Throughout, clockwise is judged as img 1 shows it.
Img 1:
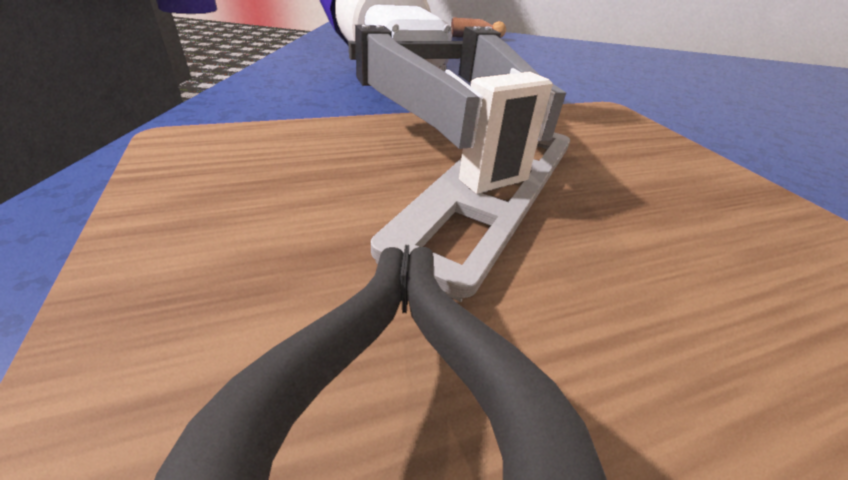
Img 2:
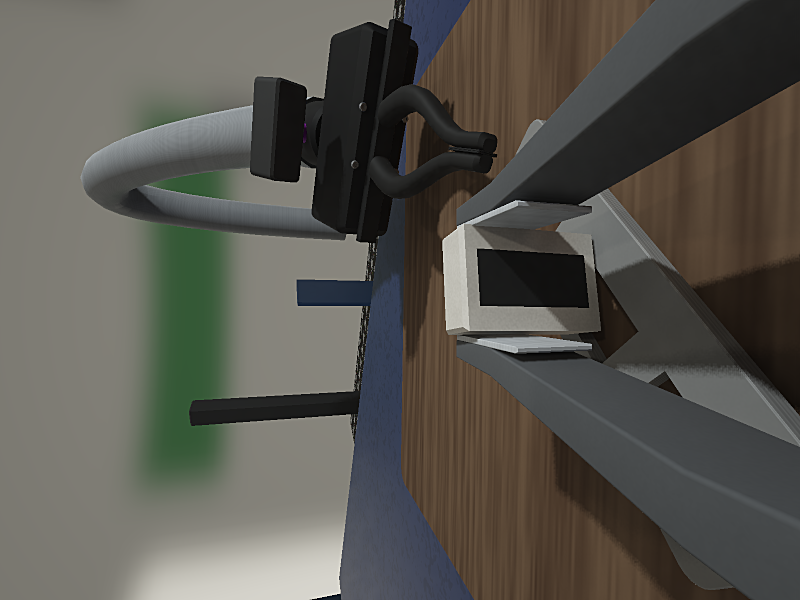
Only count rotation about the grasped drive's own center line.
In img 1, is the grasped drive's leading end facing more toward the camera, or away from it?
Away
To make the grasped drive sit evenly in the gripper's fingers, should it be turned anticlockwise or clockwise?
Clockwise
